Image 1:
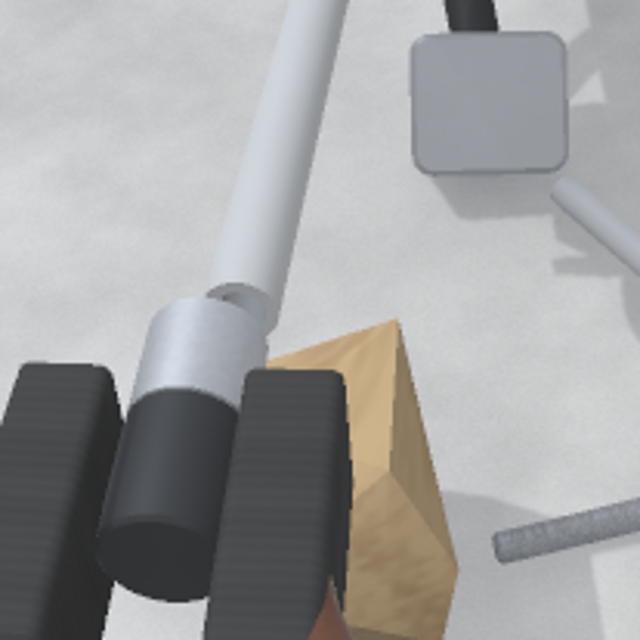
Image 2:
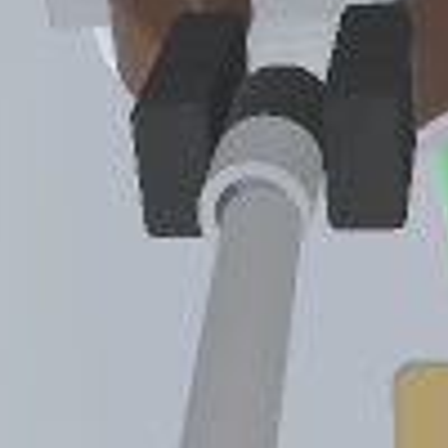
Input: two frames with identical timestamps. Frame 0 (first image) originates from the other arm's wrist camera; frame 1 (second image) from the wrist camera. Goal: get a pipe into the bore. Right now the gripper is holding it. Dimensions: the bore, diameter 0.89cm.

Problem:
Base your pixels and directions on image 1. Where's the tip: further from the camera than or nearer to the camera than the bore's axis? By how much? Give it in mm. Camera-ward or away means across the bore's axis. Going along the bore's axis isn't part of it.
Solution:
Further, 2.2 mm
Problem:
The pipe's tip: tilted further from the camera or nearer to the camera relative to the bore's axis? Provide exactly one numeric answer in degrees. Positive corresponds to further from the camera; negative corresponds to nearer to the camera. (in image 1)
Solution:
2
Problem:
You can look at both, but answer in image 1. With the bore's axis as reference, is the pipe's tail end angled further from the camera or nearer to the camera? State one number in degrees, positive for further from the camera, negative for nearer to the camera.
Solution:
-2
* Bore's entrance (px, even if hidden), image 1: (207, 343)
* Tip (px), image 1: (240, 312)
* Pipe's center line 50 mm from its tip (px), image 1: (303, 60)
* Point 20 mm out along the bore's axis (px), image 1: (233, 222)
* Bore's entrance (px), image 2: (255, 214)
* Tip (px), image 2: (262, 223)
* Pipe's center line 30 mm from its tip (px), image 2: (238, 379)
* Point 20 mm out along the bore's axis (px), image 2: (230, 304)
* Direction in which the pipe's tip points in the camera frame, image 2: [-0.05, -0.57, 0.82]
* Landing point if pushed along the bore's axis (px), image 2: (271, 190)
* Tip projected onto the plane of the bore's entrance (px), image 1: (230, 363)
